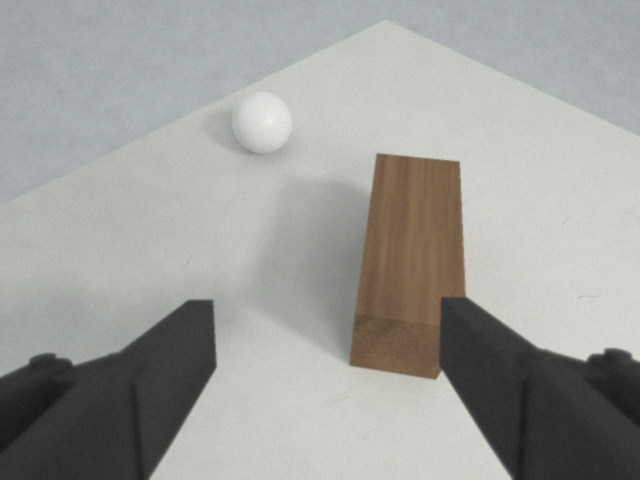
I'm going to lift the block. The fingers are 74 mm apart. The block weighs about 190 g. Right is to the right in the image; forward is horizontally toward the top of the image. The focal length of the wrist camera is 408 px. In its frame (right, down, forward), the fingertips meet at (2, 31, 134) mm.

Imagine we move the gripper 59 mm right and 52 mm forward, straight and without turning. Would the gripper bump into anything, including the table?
No
